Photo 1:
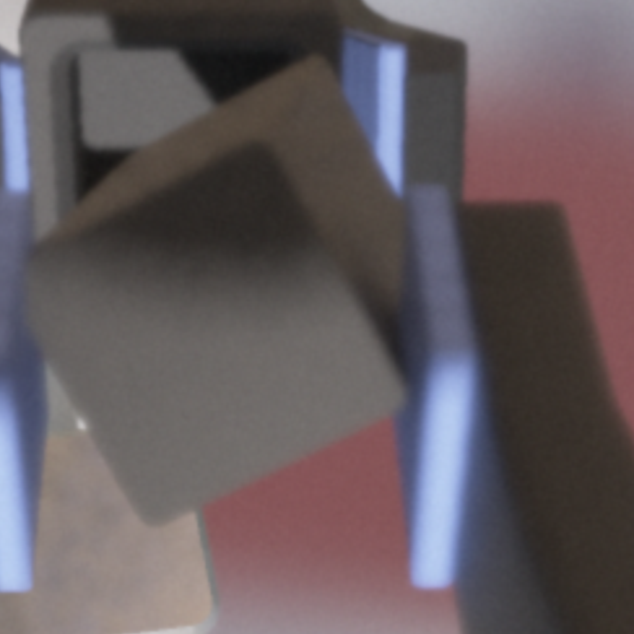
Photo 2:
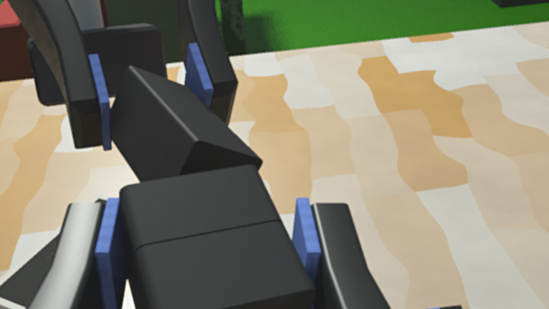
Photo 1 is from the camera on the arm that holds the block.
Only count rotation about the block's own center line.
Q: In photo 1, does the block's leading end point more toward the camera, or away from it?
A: away
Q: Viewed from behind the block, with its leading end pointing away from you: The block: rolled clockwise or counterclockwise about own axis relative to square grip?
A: counterclockwise
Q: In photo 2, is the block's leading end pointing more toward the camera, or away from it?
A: toward
